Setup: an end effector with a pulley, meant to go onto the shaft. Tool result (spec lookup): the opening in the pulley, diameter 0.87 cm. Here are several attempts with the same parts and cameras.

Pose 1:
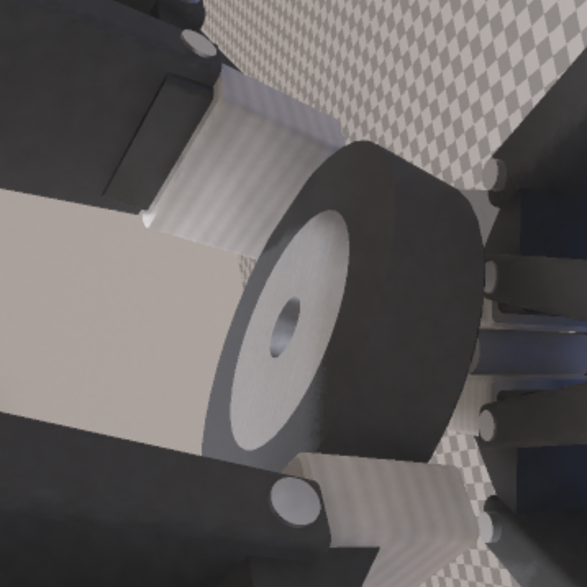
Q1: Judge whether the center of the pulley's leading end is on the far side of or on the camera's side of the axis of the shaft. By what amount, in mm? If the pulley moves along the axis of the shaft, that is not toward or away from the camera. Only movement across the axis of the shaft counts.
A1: Camera's side, 5.3 mm

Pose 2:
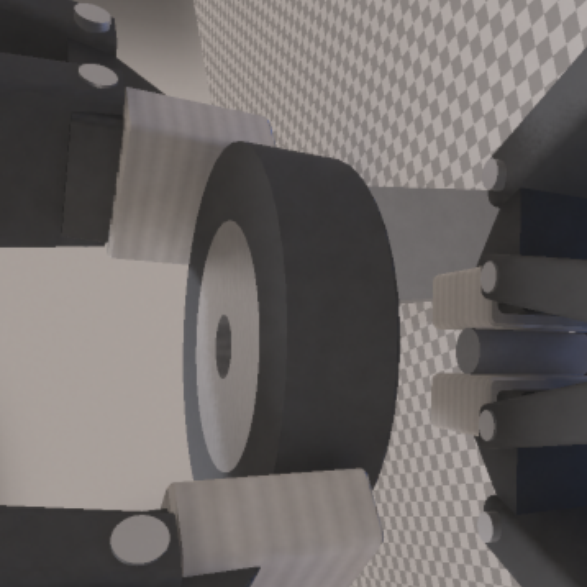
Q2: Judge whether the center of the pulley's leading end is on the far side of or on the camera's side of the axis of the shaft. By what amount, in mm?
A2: 0.0 mm

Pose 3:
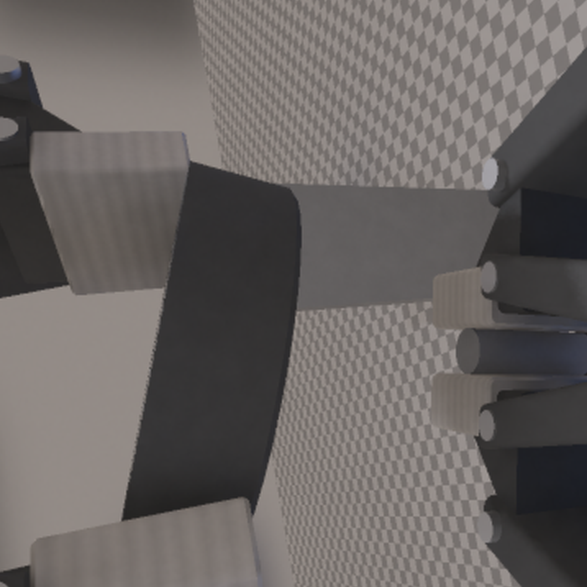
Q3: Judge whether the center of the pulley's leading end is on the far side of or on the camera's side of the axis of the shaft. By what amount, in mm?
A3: Far side, 4.4 mm

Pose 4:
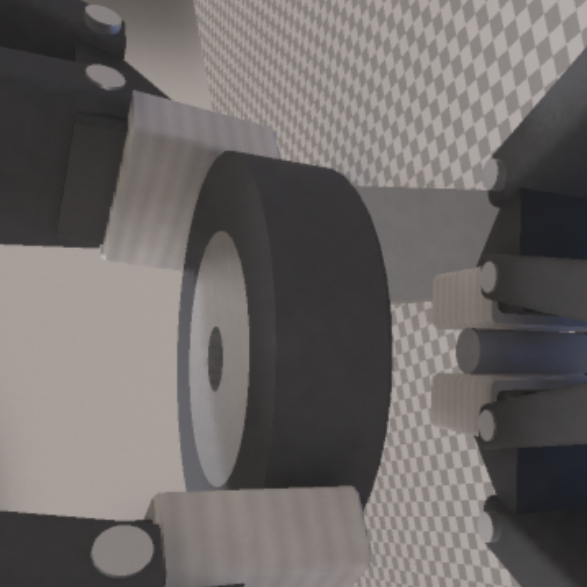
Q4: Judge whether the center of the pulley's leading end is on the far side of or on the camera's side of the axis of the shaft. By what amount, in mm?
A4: Camera's side, 0.9 mm

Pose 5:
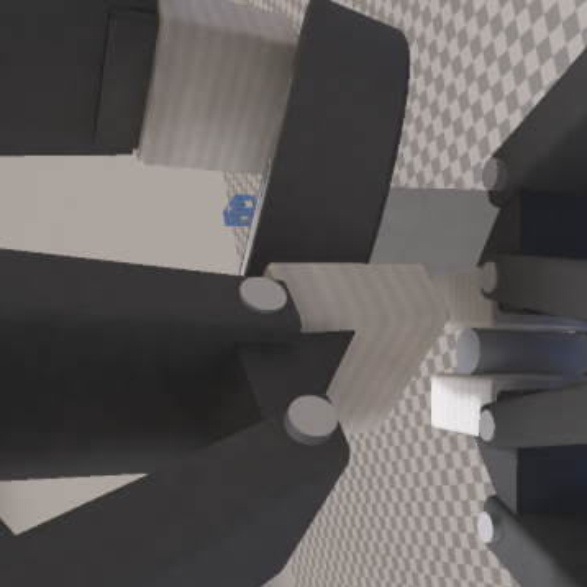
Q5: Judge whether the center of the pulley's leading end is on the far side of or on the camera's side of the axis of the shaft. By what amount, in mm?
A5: Far side, 7.1 mm

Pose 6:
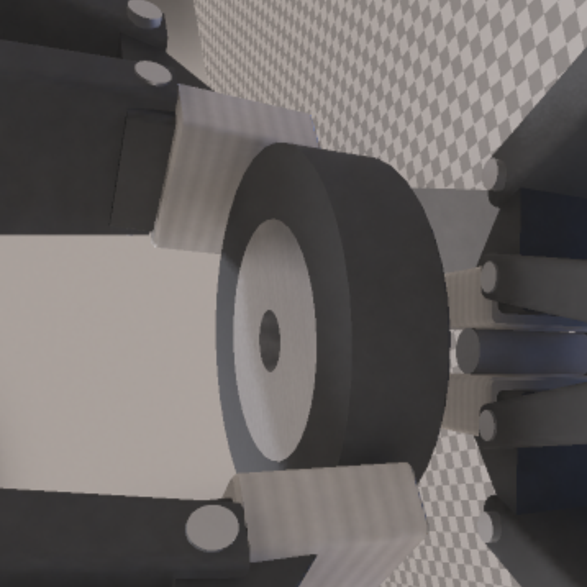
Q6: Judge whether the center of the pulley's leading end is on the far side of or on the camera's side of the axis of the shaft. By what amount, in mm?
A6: Far side, 0.9 mm

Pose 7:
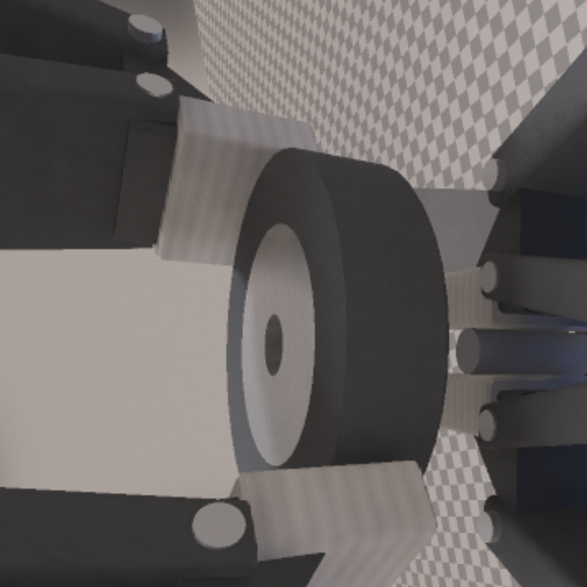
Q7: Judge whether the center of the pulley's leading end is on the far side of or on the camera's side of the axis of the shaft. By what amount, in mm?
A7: 0.0 mm

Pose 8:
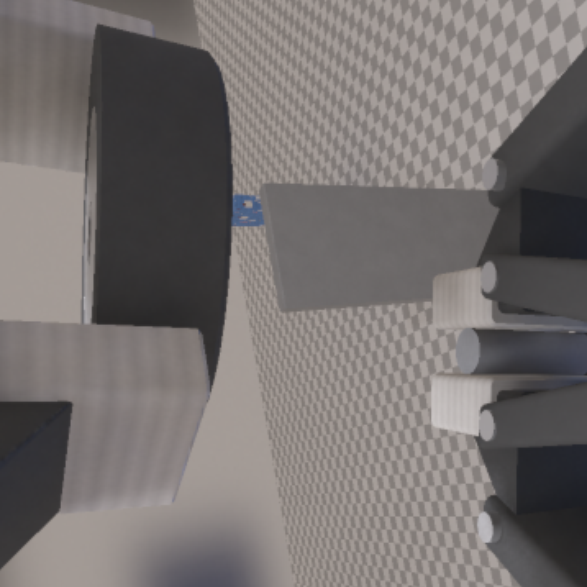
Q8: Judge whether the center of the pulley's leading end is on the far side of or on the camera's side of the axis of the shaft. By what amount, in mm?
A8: Far side, 13.7 mm
